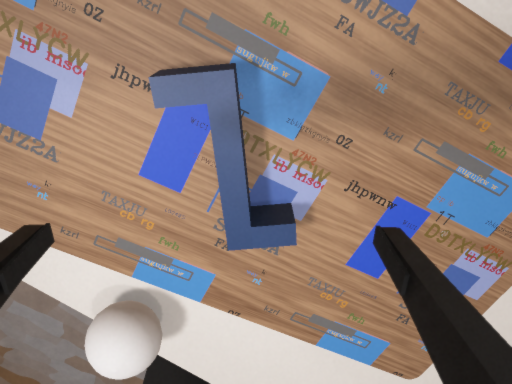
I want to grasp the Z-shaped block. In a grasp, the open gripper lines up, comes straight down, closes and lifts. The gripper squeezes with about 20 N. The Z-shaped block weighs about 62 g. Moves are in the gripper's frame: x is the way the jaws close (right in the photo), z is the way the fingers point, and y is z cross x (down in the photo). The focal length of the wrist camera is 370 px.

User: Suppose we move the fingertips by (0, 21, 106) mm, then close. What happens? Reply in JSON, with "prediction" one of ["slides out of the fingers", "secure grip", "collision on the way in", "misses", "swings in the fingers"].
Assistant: {"prediction": "secure grip"}

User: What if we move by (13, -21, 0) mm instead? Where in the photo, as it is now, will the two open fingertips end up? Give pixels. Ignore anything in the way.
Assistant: (82, 167) and (430, 170)

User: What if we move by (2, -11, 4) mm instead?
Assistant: (56, 195) and (381, 198)

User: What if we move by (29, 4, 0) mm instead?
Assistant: (152, 244) and (465, 245)

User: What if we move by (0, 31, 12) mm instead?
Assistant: (87, 286) and (351, 287)
